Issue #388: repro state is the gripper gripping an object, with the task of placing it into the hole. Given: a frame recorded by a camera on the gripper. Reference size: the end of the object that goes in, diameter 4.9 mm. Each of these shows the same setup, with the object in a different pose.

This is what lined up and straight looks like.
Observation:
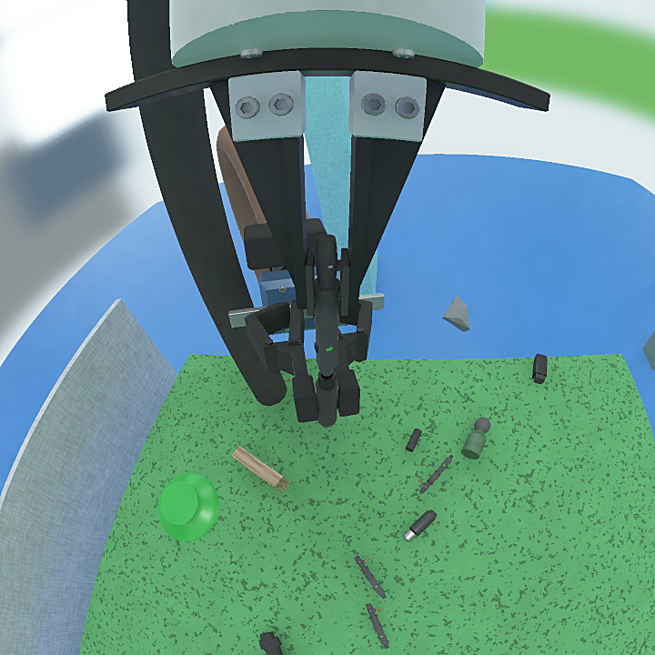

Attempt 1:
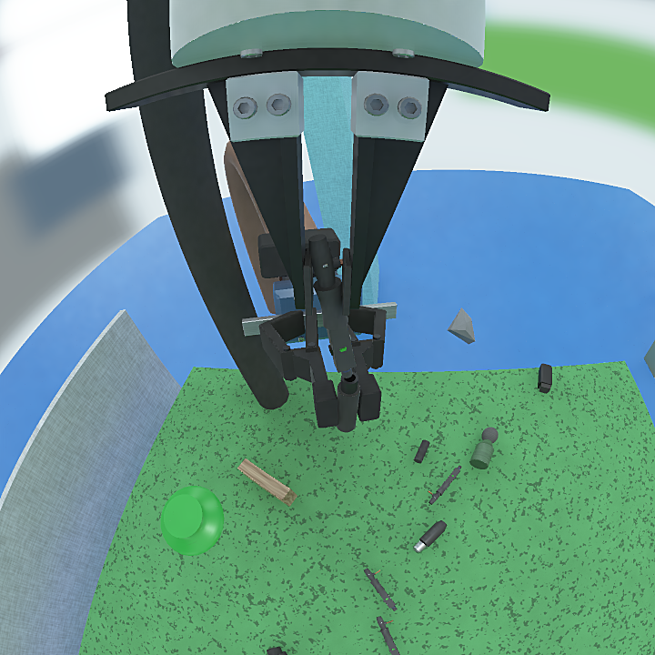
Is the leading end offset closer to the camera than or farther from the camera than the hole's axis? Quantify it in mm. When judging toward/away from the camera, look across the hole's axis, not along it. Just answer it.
1 mm closer

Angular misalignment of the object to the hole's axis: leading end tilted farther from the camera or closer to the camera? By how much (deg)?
2° farther

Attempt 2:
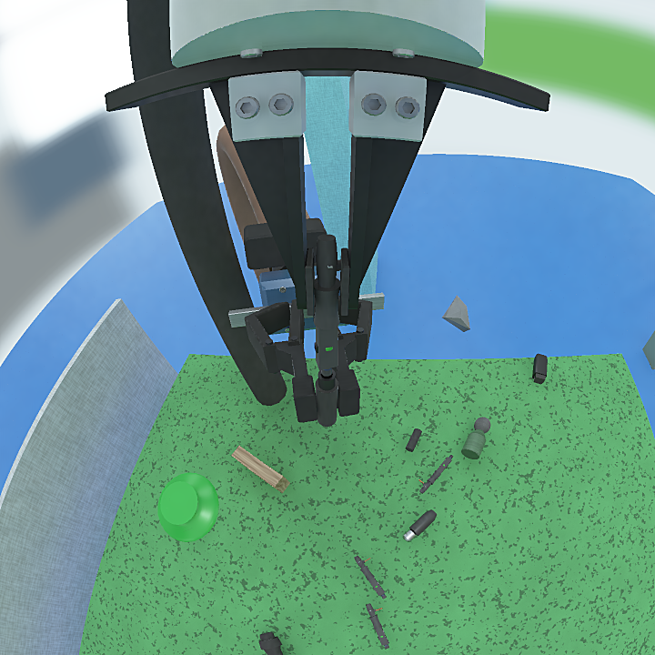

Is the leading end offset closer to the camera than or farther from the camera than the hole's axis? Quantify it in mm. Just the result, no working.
0 mm

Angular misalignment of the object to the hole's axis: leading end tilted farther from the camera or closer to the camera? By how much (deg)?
0°

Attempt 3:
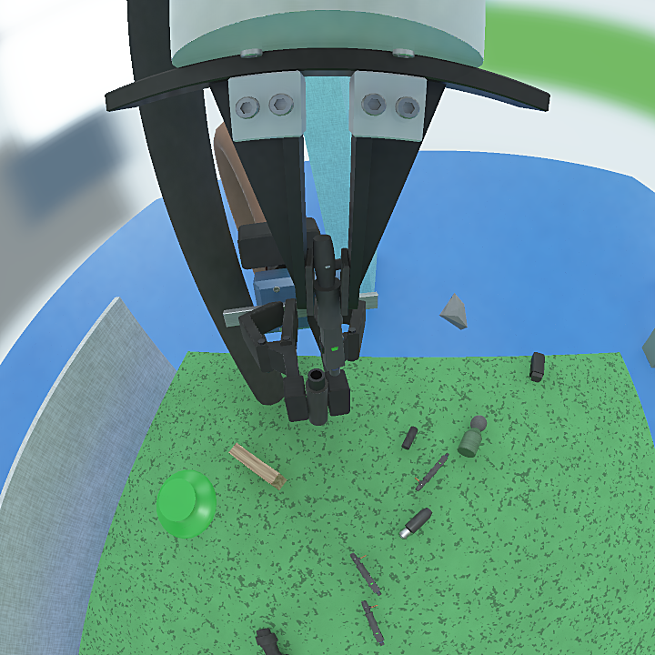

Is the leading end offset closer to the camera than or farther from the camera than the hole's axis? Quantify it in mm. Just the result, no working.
1 mm closer

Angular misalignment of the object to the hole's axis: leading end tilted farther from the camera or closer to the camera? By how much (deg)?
1° closer

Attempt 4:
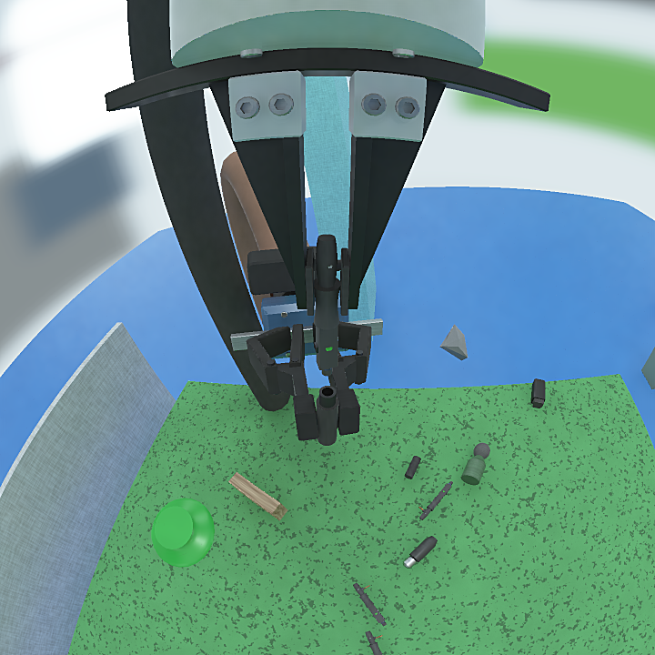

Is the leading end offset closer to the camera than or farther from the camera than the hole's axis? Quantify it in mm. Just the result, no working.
3 mm farther

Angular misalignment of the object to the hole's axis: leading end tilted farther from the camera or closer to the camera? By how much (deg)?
7° farther

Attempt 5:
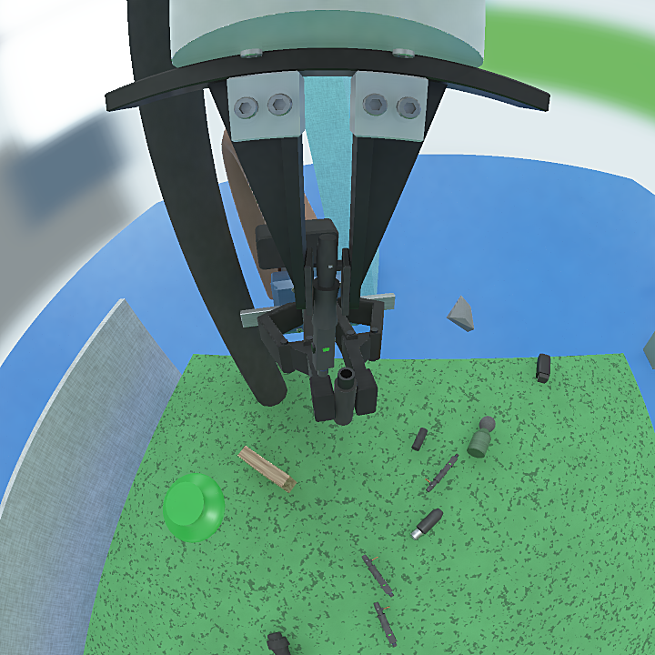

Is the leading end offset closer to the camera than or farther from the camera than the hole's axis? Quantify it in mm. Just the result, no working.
2 mm closer

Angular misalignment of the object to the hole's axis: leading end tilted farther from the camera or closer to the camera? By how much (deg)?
1° closer

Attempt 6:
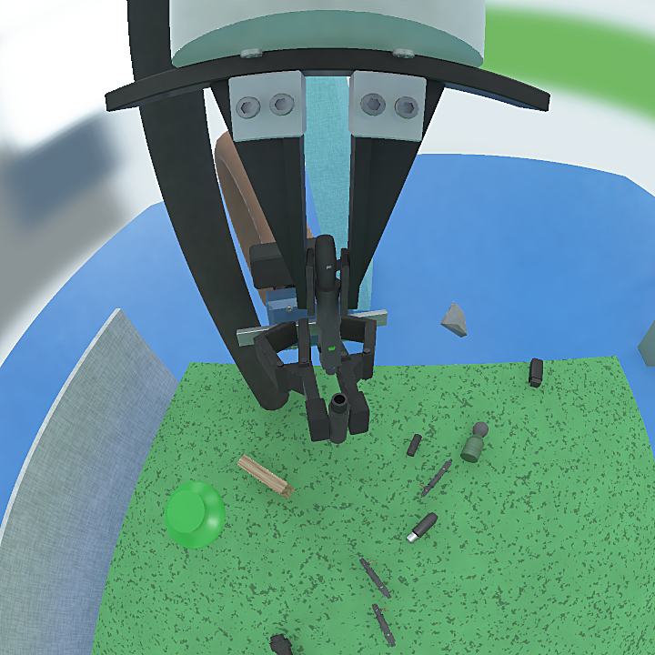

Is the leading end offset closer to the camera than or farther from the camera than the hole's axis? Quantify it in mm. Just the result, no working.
4 mm farther

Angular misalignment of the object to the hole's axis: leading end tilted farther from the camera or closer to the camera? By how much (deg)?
1° farther

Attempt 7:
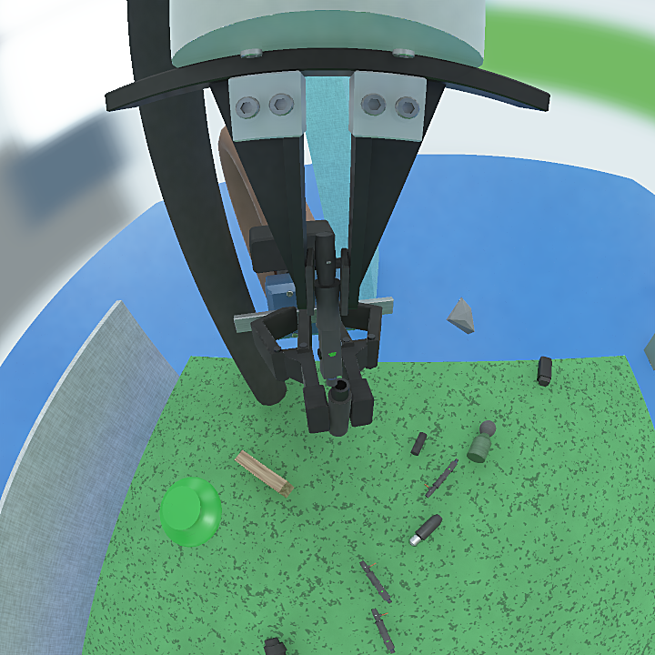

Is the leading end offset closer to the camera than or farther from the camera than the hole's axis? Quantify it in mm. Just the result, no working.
0 mm

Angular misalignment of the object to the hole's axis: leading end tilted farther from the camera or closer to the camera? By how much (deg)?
9° closer
